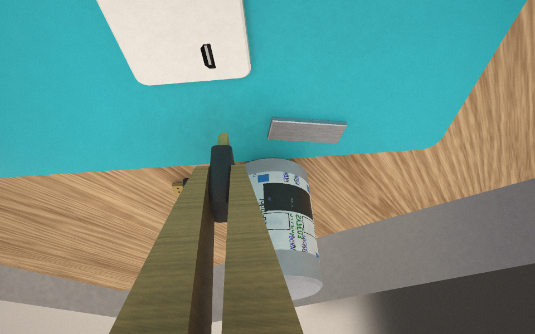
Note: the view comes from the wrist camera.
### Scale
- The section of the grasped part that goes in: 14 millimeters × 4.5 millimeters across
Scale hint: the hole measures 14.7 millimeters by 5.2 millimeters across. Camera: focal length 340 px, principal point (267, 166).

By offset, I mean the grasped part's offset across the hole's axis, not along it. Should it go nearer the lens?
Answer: Yes
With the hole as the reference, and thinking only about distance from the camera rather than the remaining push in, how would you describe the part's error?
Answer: Further from the camera than the target
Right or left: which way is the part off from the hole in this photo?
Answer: It's off to the right.
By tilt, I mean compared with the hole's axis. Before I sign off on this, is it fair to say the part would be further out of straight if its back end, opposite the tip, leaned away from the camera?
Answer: No
